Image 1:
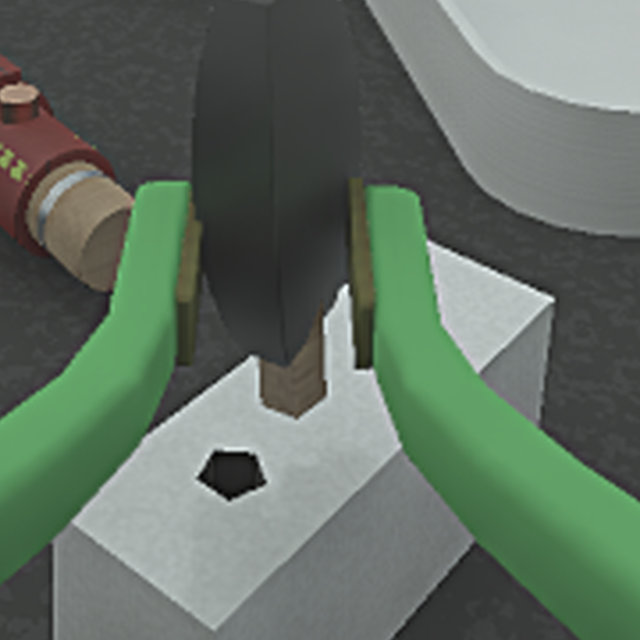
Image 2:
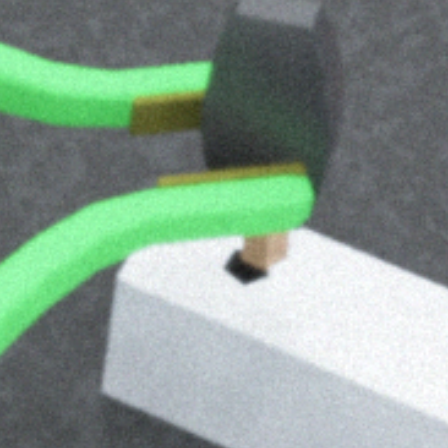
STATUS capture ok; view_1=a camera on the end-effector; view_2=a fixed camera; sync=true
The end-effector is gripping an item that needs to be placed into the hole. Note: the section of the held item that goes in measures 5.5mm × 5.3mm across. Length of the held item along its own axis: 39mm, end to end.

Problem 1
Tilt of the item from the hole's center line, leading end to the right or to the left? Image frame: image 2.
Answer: Right

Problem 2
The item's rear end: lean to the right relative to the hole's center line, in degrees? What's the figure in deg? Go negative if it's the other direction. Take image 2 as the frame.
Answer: -5

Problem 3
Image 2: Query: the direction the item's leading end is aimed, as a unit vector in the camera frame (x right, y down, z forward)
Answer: [0.02, 0.72, 0.69]

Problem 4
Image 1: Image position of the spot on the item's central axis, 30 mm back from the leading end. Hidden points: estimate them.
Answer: (276, 81)

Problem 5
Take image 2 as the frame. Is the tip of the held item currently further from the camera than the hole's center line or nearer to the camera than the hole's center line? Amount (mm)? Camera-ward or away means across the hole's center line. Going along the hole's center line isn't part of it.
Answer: Nearer, 4.5 mm

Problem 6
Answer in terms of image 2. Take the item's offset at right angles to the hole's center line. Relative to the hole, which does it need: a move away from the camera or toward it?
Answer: away

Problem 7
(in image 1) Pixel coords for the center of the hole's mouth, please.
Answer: (232, 473)

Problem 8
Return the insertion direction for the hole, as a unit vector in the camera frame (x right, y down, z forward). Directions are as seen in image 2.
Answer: [-0.06, 0.67, 0.74]

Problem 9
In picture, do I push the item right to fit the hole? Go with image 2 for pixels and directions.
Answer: No

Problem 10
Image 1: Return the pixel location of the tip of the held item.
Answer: (292, 394)

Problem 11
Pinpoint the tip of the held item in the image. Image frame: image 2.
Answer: (264, 253)

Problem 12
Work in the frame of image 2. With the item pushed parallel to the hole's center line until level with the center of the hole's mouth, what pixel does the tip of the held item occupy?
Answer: (256, 298)

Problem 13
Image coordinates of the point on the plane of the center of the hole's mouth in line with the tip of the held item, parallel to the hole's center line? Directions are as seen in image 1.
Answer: (288, 476)

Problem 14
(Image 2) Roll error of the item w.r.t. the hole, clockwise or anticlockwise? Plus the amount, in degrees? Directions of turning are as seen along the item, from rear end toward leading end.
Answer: Anticlockwise, 10°

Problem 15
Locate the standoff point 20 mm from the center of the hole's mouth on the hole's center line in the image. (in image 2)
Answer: (267, 157)

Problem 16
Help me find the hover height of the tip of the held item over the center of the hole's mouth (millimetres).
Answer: 8.4 mm

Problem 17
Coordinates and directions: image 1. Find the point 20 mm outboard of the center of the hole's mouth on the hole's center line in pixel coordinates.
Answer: (239, 272)

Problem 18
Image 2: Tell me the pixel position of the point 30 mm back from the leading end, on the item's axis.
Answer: (274, 66)

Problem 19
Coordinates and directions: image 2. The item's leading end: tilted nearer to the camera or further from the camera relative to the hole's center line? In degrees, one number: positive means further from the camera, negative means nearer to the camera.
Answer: -3

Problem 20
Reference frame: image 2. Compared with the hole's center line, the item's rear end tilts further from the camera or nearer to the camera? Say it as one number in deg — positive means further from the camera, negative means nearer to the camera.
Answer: 3

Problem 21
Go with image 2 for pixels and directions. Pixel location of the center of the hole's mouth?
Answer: (247, 266)

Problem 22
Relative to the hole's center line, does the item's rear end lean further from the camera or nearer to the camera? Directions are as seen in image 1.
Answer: Nearer
